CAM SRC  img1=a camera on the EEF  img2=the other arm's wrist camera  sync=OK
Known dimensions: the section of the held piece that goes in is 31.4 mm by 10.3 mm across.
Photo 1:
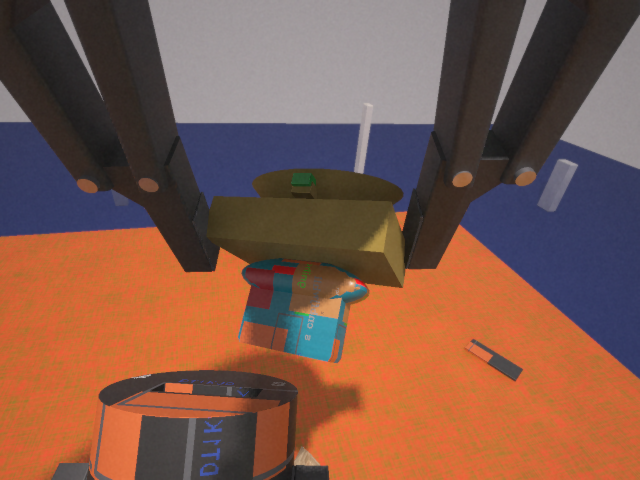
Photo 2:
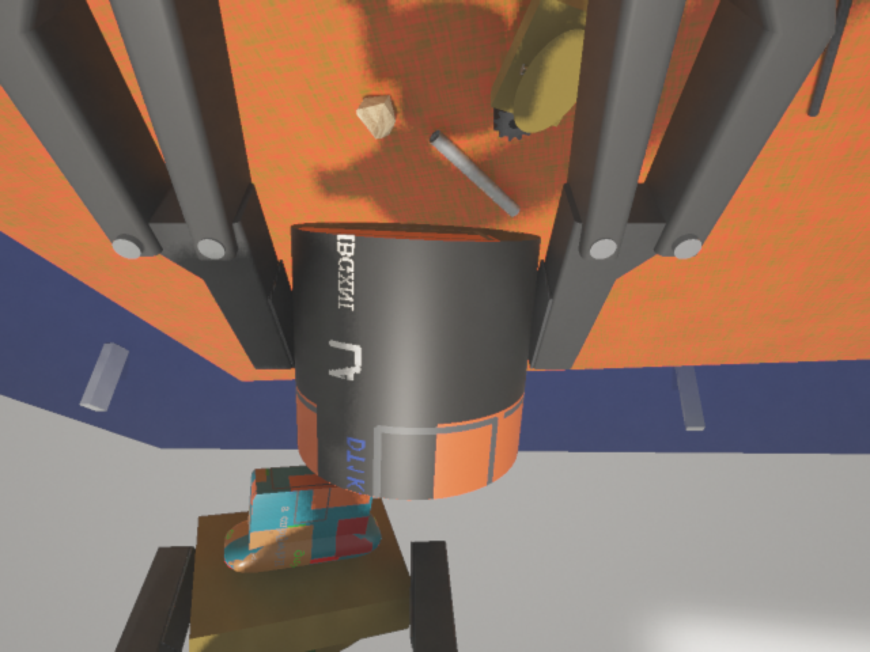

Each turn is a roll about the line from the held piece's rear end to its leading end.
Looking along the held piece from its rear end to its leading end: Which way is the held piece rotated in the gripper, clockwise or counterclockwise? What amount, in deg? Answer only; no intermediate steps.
clockwise, 20°
